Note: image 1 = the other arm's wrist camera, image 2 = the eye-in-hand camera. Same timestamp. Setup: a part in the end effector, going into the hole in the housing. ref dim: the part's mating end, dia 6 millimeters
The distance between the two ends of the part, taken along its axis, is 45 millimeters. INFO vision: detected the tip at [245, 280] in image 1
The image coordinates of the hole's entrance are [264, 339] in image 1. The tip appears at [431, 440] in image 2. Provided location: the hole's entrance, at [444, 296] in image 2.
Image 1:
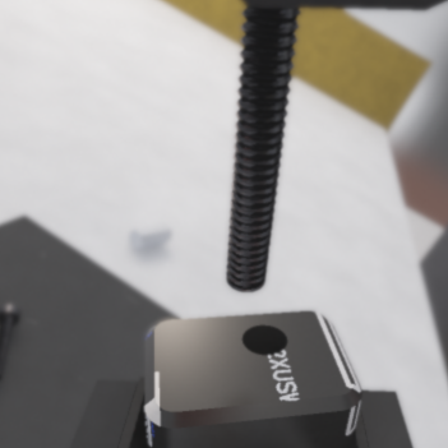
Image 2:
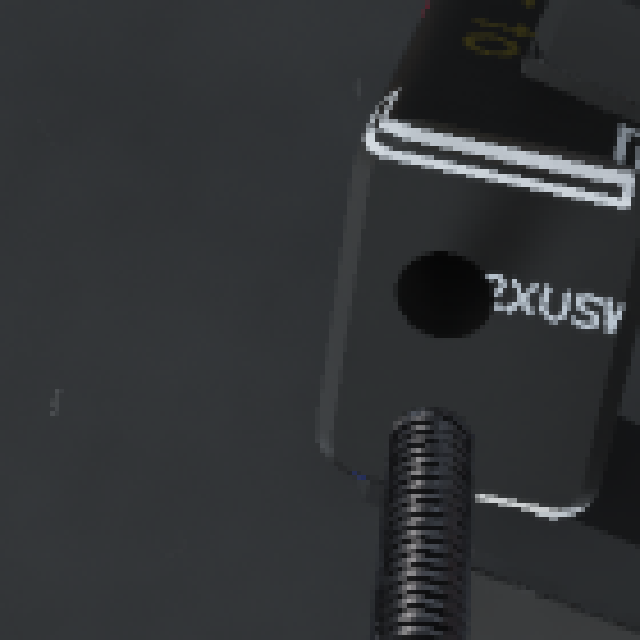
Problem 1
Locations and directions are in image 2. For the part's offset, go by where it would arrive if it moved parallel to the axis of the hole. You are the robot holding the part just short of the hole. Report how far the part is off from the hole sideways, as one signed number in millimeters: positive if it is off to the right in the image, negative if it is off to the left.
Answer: +2.2 mm
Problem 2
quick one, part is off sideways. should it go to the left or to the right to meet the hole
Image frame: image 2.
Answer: to the left
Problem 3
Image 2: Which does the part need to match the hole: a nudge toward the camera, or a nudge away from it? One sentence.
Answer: It needs a nudge toward the camera.
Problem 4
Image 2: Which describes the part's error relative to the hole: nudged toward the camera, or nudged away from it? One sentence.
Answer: It's nudged away from the camera.
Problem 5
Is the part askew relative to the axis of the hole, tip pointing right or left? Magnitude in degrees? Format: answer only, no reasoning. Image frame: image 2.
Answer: 7° left
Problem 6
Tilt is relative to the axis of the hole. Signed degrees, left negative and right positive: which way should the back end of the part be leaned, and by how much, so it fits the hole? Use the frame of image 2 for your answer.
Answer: -7°
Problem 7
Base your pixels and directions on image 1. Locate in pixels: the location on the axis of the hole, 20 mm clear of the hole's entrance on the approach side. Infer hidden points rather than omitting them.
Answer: [273, 230]
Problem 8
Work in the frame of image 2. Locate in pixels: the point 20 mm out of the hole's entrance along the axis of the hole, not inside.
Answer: [396, 443]
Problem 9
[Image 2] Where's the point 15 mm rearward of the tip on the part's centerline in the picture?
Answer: [423, 575]
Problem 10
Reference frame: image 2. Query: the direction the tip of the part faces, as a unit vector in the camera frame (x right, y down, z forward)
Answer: [-0.03, -0.49, 0.87]
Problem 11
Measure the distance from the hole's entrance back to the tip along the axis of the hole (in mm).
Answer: 13.1
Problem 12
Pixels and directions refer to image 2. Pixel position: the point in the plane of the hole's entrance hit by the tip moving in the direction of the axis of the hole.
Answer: [459, 345]
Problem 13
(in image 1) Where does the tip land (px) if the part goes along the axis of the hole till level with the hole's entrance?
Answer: [242, 349]
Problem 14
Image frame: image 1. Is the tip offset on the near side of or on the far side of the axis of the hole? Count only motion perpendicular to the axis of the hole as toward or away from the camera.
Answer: near side
